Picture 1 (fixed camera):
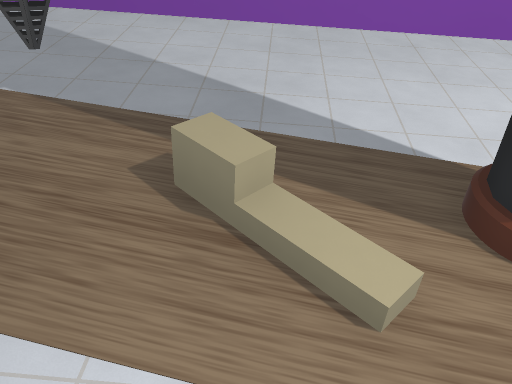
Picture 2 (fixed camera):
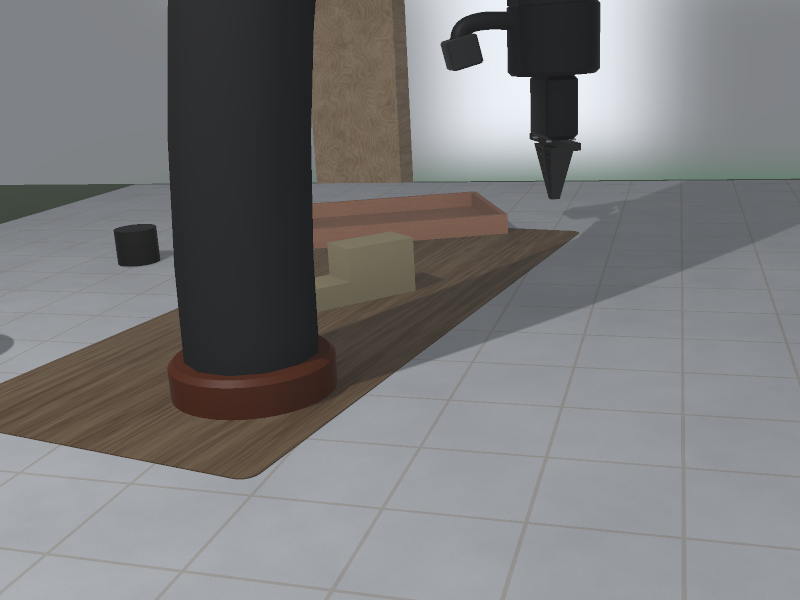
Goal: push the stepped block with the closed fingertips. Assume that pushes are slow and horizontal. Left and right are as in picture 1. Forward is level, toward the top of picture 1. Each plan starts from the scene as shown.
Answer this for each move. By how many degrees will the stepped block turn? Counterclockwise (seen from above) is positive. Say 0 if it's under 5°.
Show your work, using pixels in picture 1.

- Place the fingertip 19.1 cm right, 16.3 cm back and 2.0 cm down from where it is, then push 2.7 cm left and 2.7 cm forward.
Center of mass: (259, 197)
Path: (296, 210) to (245, 178)
The line of the push goes through the center of mass.
That leaves almost no lever to turn it.
Answer: 0

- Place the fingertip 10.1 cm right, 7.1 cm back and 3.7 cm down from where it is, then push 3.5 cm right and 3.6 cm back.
Center of mass: (259, 197)
Path: (153, 143) to (198, 173)
Looking along the push, its line passes 0.1 cm right of the center of mass.
That leaves almost no lever to turn it.
Answer: 0
